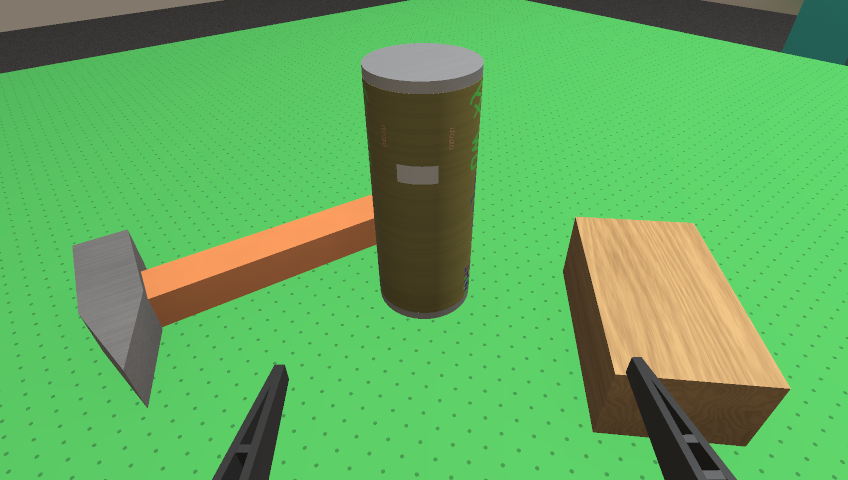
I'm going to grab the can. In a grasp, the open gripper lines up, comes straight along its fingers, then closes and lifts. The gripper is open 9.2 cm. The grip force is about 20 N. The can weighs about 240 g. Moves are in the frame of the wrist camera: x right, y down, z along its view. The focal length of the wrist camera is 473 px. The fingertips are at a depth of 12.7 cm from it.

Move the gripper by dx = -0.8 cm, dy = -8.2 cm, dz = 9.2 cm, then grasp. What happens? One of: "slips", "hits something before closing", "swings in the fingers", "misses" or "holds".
holds

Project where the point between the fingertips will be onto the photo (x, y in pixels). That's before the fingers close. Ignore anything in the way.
(426, 137)

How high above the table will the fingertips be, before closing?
10.1 cm
